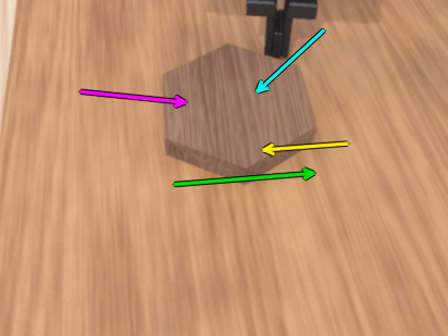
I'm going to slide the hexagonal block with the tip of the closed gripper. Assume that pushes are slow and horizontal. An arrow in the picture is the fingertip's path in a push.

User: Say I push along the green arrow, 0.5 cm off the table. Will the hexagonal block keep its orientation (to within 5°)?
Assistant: No
